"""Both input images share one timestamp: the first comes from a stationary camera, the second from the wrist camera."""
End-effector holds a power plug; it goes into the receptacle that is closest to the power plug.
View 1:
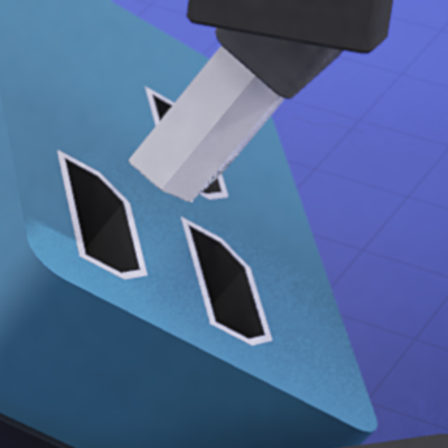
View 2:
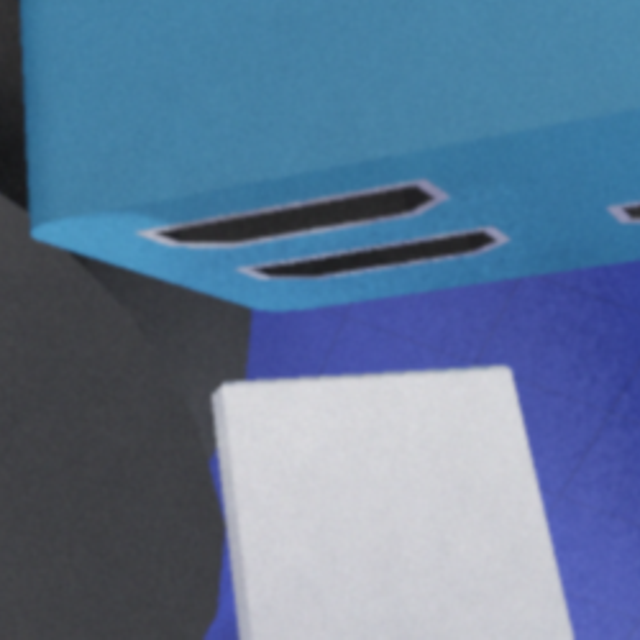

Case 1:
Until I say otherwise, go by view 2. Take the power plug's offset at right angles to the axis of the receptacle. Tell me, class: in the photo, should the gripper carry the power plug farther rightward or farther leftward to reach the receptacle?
It should carry it farther leftward.
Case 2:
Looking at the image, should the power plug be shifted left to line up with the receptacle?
Yes
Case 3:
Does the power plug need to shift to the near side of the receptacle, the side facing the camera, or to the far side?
near
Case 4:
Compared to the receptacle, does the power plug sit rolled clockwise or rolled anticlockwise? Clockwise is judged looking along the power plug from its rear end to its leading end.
Clockwise
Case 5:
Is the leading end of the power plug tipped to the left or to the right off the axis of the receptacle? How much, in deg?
0.0°
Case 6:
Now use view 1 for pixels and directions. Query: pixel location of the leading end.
(179, 164)
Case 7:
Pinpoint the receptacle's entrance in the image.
(103, 220)
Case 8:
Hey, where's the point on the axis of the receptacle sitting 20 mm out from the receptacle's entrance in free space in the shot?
(207, 92)
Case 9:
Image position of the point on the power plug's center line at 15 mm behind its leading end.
(260, 67)
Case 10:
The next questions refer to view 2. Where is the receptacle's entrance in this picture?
(298, 219)
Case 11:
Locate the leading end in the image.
(352, 381)
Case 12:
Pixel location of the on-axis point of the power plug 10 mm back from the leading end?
(381, 553)
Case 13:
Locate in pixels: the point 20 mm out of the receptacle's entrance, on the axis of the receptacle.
(351, 549)
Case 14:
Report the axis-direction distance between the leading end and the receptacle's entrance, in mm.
10 mm
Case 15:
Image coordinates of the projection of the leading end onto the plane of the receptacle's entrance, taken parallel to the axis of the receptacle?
(325, 225)
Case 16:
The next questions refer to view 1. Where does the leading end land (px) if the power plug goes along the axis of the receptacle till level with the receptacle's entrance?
(126, 229)
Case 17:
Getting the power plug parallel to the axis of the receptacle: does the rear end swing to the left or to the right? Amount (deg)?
0.0°
